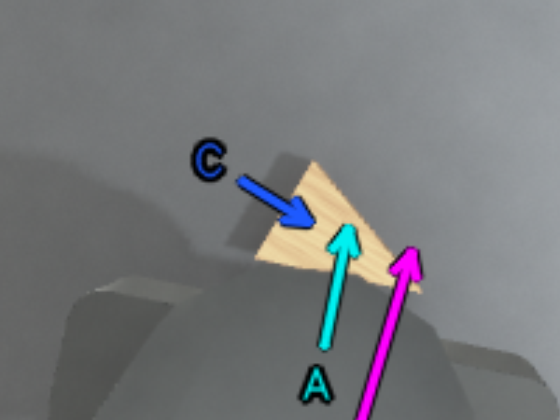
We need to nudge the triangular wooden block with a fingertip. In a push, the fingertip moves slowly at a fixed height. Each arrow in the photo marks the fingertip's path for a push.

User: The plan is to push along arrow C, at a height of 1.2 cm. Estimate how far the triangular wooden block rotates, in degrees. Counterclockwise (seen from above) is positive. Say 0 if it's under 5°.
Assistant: 0
